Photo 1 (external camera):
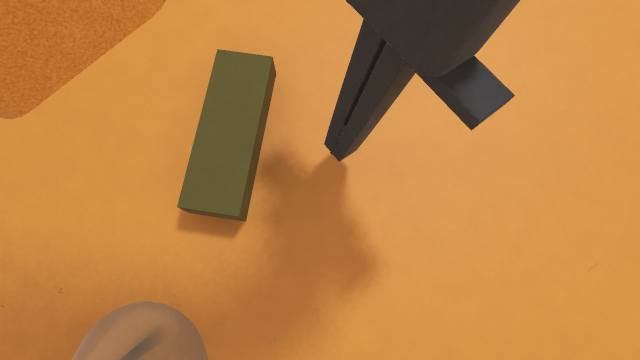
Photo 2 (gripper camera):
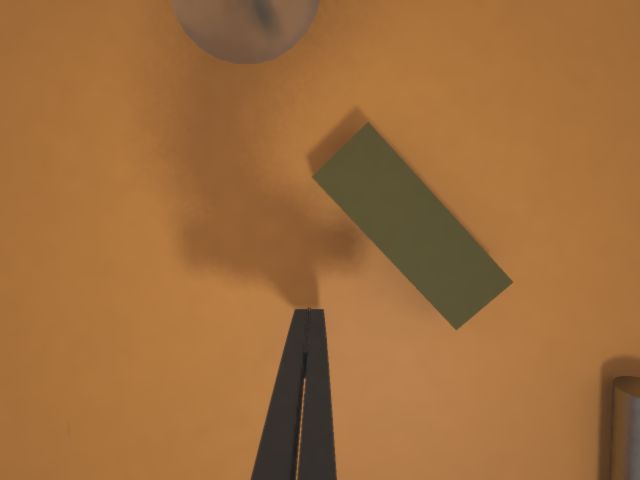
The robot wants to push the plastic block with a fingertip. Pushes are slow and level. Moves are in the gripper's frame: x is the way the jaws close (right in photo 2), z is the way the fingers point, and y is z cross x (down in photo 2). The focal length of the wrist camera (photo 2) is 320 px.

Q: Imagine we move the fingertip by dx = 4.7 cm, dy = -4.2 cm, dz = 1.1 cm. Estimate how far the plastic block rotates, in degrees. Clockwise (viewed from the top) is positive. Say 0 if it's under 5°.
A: 0
